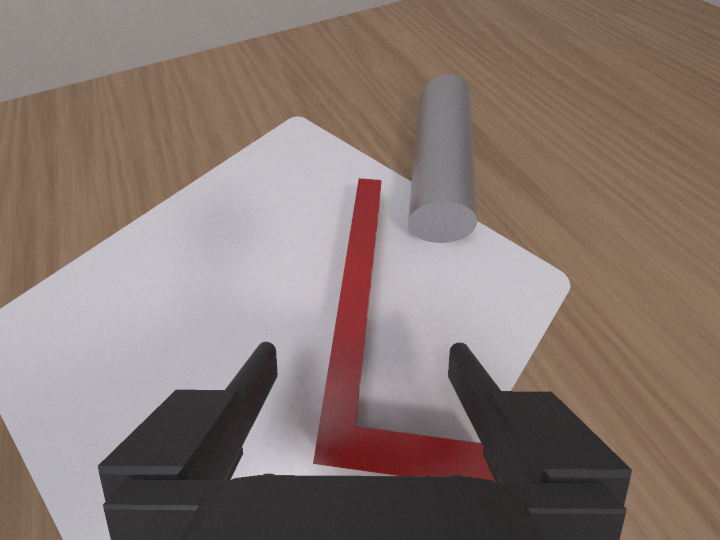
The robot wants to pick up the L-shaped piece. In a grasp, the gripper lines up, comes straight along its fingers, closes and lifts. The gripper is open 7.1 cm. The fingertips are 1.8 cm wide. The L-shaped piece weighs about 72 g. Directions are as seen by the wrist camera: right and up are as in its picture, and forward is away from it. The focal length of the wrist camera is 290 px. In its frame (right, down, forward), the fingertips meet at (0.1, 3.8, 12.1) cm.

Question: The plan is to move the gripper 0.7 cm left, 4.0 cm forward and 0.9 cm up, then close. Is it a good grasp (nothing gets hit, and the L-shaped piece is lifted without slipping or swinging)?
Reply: Yes.
